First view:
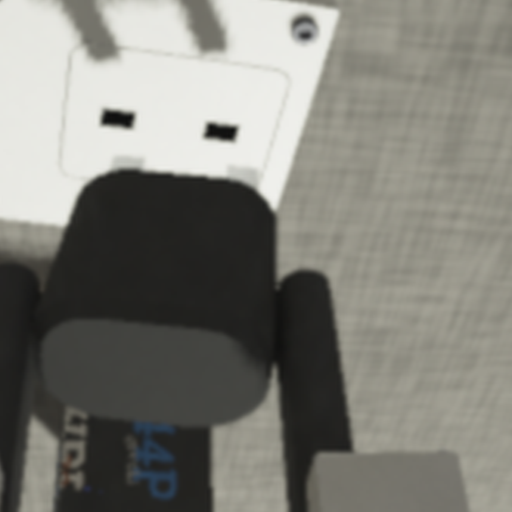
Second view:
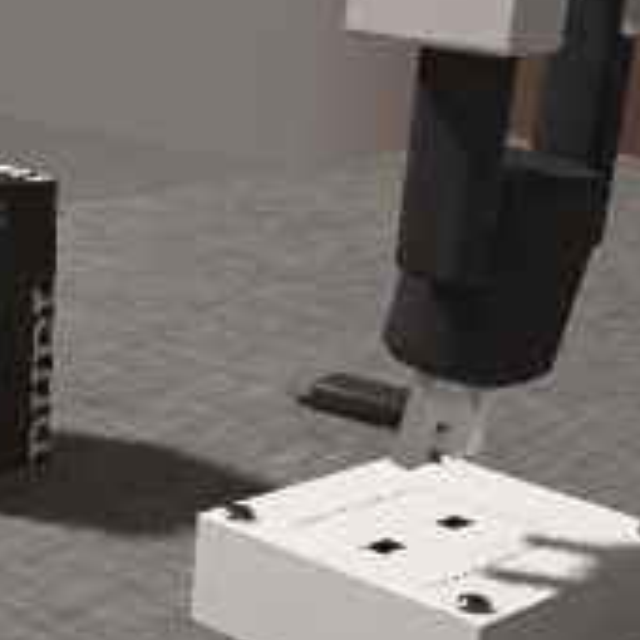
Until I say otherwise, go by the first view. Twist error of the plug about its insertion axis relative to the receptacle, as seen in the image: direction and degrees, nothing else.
counterclockwise 8°
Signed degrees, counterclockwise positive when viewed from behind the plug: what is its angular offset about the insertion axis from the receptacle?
+8
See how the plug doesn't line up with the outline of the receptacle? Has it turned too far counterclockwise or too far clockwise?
counterclockwise
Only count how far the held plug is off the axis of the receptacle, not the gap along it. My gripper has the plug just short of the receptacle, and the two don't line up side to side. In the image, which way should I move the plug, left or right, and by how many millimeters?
Left, 3.3 mm
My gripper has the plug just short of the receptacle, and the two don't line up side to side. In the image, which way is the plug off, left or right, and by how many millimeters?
Right, 3.3 mm
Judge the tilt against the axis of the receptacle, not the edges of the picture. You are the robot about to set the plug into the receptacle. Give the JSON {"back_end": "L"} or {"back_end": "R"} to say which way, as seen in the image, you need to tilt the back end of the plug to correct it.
{"back_end": "R"}
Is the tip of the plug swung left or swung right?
It's swung right.
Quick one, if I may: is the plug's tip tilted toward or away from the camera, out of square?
Away
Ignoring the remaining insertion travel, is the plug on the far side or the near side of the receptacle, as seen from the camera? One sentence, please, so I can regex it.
It is on the near side.
